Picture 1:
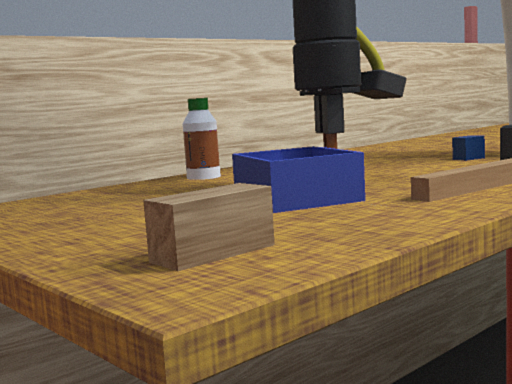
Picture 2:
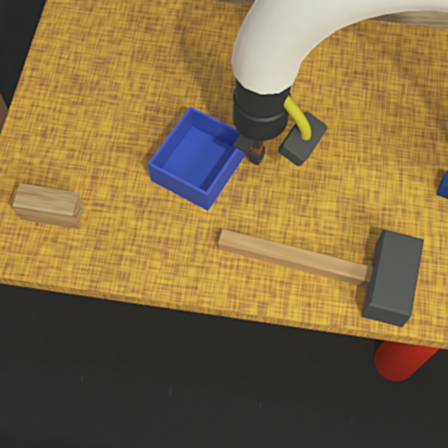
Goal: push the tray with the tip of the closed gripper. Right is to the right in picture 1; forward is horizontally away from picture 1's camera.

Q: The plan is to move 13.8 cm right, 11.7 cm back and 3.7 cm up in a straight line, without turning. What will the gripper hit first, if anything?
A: Nothing
